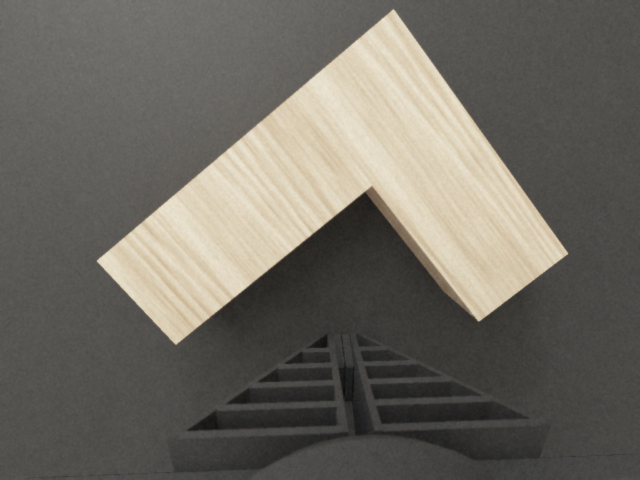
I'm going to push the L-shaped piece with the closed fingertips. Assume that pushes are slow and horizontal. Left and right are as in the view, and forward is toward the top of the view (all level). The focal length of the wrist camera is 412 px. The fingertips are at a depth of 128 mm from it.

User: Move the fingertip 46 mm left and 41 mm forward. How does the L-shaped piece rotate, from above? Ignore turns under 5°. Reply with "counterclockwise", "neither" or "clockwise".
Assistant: clockwise
